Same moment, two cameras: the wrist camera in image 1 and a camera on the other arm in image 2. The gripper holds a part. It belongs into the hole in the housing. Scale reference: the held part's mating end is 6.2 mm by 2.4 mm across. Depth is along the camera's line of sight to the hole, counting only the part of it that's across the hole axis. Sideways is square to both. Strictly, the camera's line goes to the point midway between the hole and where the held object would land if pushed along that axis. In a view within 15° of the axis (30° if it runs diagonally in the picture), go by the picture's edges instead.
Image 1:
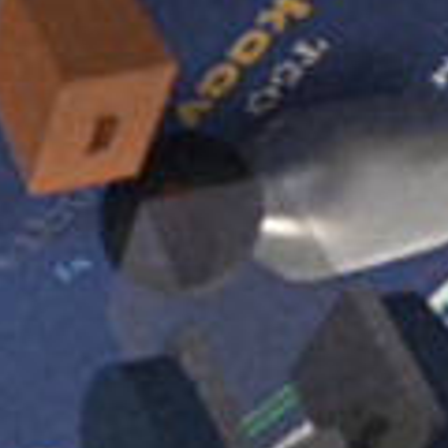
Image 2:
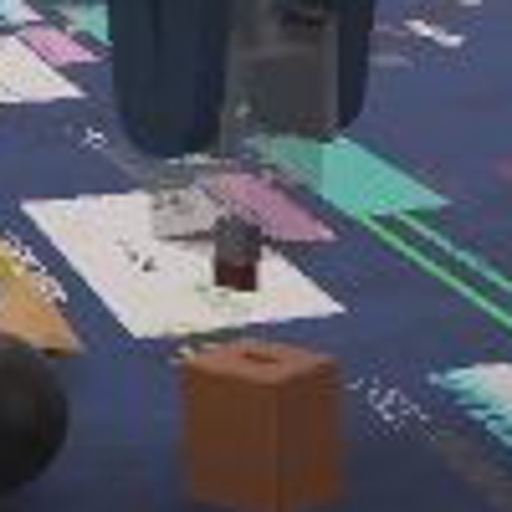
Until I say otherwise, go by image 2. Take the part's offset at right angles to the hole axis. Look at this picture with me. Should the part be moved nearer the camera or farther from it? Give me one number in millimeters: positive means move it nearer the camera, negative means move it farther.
-2.0 mm
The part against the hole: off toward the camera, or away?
toward the camera
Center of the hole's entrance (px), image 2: [258, 358]
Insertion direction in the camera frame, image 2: [-0.01, 0.95, 0.30]
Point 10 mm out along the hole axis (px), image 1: [141, 207]
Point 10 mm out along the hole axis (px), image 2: [253, 283]
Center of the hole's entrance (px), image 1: [103, 134]
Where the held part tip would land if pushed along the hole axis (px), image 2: [237, 364]
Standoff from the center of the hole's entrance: 10.1 mm
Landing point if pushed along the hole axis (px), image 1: [130, 130]
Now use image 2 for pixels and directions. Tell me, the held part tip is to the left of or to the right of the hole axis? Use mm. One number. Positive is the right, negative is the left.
-2.5
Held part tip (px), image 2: [233, 287]
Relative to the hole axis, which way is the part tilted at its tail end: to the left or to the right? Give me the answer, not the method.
Right
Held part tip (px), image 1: [169, 203]
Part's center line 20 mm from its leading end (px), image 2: [239, 131]
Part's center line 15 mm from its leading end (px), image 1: [227, 320]
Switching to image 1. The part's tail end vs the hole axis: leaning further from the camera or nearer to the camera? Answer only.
Nearer
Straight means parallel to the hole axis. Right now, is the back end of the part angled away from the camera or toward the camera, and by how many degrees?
Toward the camera, 5 degrees
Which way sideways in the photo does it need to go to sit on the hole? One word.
left
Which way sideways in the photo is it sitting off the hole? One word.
right
